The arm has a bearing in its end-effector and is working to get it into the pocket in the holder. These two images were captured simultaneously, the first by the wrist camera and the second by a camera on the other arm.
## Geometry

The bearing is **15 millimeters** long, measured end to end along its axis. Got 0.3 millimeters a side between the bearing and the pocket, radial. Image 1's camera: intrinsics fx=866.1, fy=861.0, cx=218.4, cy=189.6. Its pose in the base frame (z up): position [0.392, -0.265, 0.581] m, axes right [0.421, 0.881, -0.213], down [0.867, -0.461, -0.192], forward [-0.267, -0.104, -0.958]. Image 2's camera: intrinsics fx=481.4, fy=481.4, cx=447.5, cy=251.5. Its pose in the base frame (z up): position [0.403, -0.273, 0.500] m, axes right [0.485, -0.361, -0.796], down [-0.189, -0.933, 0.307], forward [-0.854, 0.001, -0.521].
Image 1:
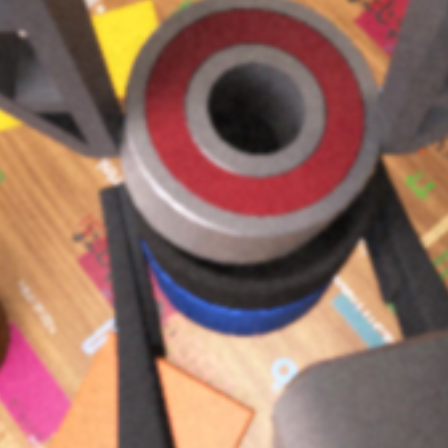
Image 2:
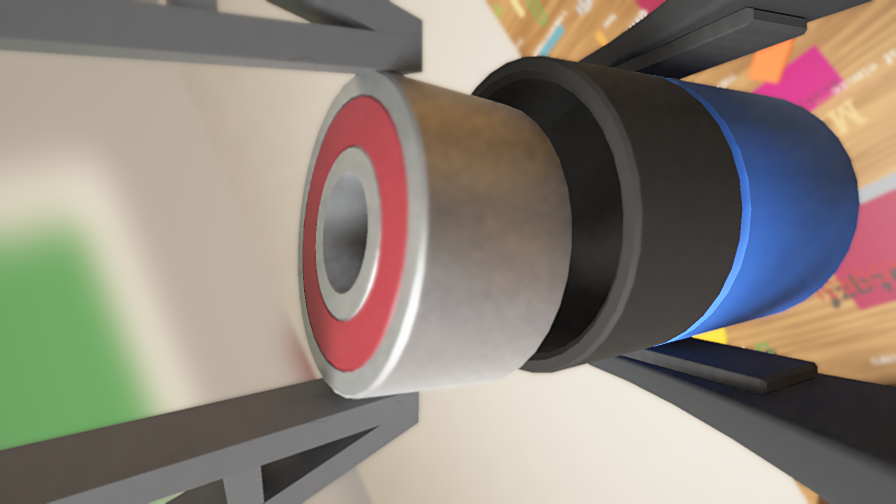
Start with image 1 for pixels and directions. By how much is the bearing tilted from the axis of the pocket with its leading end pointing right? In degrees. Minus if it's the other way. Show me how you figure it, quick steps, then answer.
Leading end at (236, 149)
10 mm back along its center line: (249, 123)
If it were straight, that would be at (238, 122)
The difference has a component of 10.7 px right
At about 8.02 px/mm, that's 10.7 / 8.02 = 1.3 mm
Its rear end leans asin(1.3 / 10) = 7° that way, so its leading end points left
Answer: -7

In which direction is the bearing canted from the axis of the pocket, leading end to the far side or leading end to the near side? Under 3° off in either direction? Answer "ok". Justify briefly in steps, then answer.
Leading end at (236, 149)
10 mm back along its center line: (249, 123)
If it were straight, that would be at (238, 122)
The difference has a component of 0.2 px to the near side
At about 7.42 px/mm, that's 0.2 / 7.42 = 0.0 mm
Its rear end leans asin(0.0 / 10) = 0° that way
Answer: ok

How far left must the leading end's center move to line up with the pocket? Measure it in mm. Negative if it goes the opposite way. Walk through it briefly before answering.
Leading end at (236, 149), pocket at (254, 165)
Gap along the axis ≈ 5.2 mm
Pushed straight in, it lands at (235, 162)
Its miss has a component of 19.2 px left
Scale that way ≈ 7.07 px/mm
Offset = 19.2 / 7.07 = 2.7 mm
Answer: -2.7
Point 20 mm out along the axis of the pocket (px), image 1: (262, 111)
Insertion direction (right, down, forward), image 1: [-0.01, 0.30, 0.95]
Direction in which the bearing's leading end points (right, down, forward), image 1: [-0.14, 0.28, 0.95]
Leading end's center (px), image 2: (467, 242)
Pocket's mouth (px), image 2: (508, 219)
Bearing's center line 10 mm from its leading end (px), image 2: (390, 236)
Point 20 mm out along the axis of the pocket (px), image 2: (346, 226)
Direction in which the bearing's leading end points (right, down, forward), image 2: [0.84, 0.05, 0.55]
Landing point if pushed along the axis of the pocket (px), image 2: (504, 240)

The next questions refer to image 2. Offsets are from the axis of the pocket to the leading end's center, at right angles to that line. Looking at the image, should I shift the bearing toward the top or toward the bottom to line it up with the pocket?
Shift it toward the top of the image.

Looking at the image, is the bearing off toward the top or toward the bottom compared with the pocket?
It's off toward the bottom of the image.
